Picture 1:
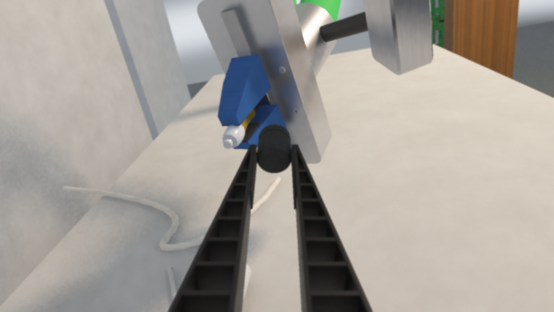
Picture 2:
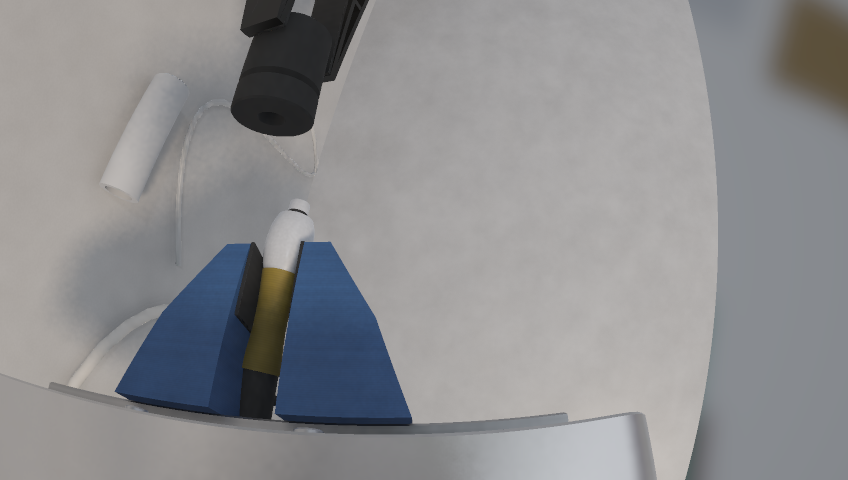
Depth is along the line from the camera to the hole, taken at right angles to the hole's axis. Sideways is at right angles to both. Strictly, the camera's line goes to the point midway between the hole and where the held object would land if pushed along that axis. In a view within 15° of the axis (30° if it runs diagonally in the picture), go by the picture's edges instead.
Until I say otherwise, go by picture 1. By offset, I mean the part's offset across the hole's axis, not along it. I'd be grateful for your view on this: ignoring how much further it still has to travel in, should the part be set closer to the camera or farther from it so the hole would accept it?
closer

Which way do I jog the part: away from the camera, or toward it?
toward

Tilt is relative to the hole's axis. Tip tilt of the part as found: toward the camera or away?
As found, the tip is tilted 3° away from the camera.

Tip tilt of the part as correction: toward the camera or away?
As correction, the tip should be tilted 3° toward the camera.

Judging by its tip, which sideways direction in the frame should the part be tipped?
Right

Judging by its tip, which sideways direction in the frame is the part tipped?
Left

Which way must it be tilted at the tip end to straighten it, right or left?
right

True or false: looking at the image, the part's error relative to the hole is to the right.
False
